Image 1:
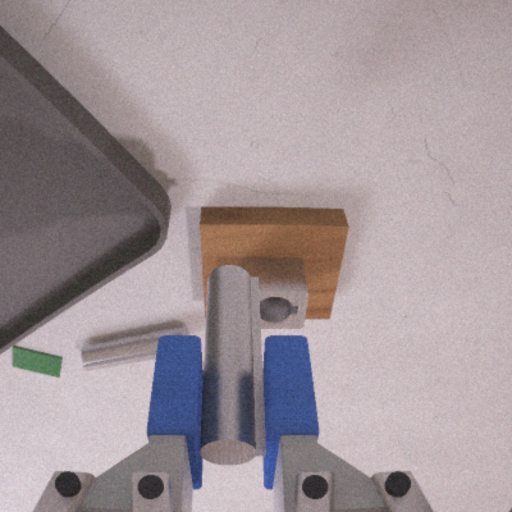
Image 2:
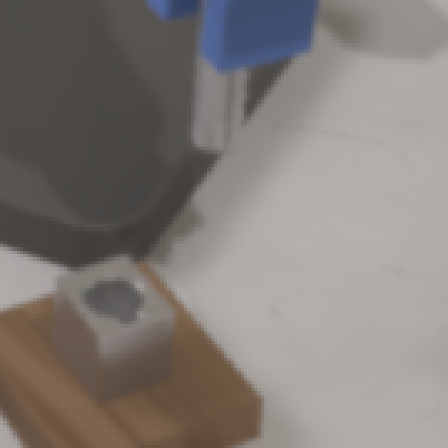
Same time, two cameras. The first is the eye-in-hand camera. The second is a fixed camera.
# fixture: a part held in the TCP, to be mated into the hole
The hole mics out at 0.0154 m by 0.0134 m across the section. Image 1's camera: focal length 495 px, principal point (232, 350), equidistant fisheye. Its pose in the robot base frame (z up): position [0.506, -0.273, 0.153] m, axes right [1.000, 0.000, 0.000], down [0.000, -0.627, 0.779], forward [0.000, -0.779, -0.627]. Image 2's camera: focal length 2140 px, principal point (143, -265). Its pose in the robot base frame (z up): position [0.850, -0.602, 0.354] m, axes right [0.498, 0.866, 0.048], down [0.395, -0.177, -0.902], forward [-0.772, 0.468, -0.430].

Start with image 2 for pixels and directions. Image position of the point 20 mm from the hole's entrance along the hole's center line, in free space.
(118, 225)
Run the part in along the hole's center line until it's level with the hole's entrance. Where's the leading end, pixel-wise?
(210, 212)
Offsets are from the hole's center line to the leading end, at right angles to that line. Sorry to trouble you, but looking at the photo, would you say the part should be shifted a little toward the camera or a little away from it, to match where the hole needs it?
toward
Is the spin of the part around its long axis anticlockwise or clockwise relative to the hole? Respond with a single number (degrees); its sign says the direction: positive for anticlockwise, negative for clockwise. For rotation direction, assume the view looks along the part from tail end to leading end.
0
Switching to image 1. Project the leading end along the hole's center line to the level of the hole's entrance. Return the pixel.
(229, 232)
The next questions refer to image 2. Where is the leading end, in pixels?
(216, 137)
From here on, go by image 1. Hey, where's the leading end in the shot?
(229, 281)
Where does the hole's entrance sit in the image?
(274, 310)
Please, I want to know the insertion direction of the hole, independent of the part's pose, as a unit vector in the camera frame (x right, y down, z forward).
[0.00, -0.78, 0.63]
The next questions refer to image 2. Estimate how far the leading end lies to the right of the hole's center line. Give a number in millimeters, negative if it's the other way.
21.2
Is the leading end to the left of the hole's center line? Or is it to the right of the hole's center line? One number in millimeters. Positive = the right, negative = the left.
21.2
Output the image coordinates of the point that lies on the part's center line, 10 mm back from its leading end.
(218, 102)
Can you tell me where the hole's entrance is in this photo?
(114, 296)
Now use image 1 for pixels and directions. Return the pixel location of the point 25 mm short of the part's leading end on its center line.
(228, 351)
